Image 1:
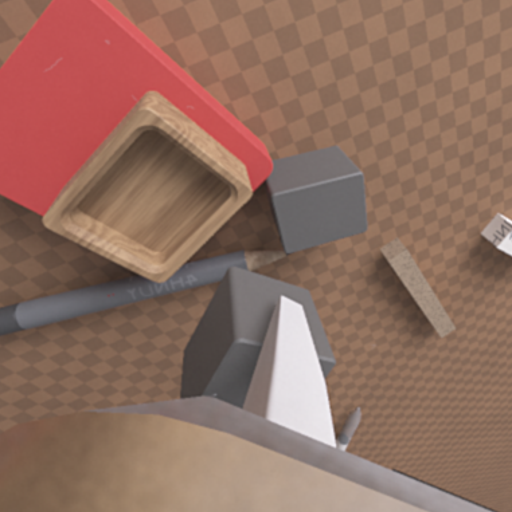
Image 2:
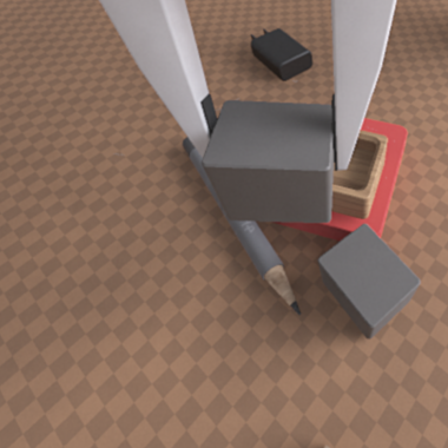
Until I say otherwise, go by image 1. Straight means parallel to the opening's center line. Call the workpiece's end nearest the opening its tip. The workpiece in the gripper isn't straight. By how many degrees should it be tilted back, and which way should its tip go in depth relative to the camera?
4°, tip toward the camera

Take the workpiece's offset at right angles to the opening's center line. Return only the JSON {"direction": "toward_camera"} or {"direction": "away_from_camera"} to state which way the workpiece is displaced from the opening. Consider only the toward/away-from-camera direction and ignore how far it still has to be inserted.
{"direction": "away_from_camera"}

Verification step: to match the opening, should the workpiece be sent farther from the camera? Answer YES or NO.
NO

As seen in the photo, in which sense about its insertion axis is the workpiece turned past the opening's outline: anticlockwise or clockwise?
anticlockwise

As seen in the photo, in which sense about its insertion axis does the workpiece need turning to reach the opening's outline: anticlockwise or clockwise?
clockwise

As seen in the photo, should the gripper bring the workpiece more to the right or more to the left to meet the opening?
It should bring it more to the left.

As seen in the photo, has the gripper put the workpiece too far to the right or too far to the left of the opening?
It has put it too far to the right.
